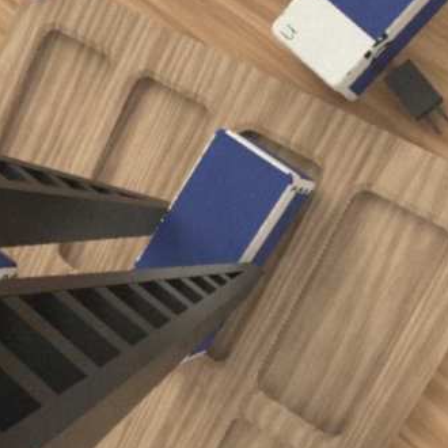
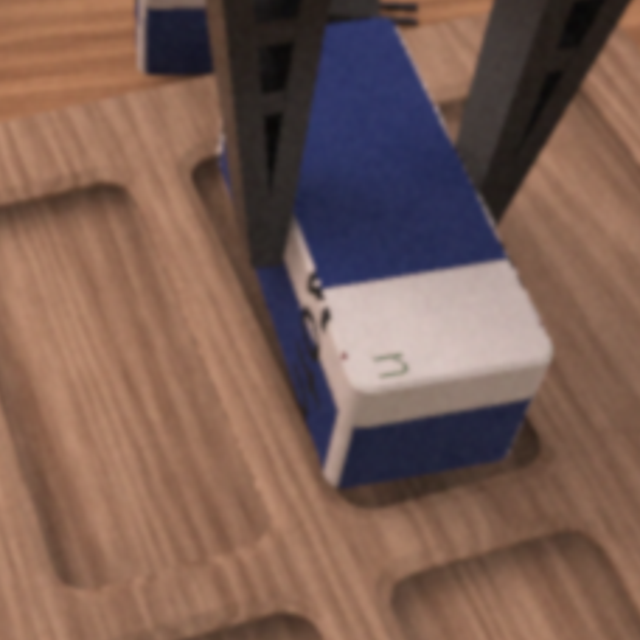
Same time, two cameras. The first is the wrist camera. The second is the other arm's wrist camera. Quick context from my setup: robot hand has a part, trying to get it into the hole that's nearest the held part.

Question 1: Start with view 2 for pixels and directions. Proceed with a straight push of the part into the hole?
No. Turn the part 6 degrees anticlockwise, as seen from its back end. Then slide it straight in.
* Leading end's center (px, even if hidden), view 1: (225, 247)
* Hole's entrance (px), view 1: (231, 246)
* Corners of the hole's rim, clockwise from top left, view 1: (240, 124), (327, 168), (222, 367), (144, 316)
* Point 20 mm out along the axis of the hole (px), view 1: (203, 248)
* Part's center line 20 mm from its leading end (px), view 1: (196, 249)
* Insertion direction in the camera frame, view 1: [0.39, 0.01, 0.92]
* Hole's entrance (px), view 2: (353, 293)
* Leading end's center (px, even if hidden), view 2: (350, 293)
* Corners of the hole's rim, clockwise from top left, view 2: (182, 157), (355, 116), (555, 456), (349, 513)
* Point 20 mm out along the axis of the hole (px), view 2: (376, 194)
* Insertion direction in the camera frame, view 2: [0.02, 0.60, 0.80]
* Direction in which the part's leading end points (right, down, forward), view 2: [0.02, 0.60, 0.80]
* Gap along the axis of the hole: 0.2 cm
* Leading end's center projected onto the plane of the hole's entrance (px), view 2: (349, 300)
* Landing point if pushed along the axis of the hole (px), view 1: (227, 247)

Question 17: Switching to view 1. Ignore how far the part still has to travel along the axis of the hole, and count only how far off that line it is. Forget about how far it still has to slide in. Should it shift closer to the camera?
Yes

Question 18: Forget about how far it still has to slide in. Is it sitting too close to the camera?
No
